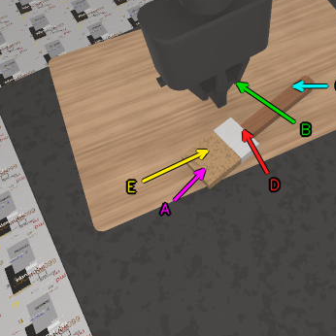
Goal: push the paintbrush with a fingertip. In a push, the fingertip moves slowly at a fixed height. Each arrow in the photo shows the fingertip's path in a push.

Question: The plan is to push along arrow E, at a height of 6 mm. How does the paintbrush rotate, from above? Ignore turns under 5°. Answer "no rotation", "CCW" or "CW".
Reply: no rotation
